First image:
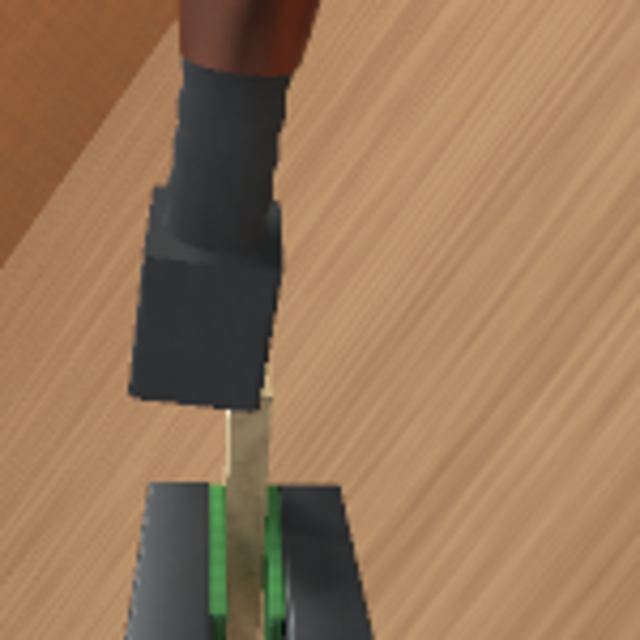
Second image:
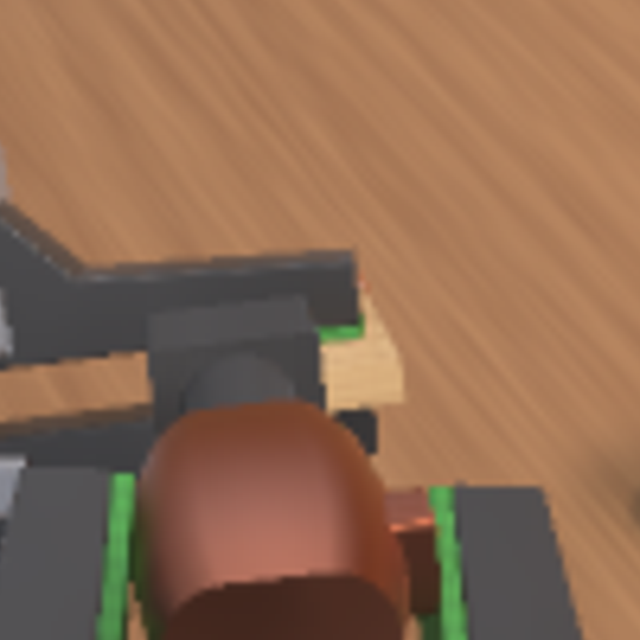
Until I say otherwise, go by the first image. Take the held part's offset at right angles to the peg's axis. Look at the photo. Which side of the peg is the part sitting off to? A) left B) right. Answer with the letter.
A
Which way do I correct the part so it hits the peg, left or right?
right
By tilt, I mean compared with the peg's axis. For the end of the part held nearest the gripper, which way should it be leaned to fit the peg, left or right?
left
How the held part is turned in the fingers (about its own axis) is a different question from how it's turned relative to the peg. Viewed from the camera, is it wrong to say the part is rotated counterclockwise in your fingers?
No
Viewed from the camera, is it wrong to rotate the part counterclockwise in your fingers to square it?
Yes
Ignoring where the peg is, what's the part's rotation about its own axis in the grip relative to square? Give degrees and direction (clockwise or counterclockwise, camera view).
8.9° counterclockwise
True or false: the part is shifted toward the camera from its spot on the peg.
True
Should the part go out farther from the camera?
Yes
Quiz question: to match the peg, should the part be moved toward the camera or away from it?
Away from it
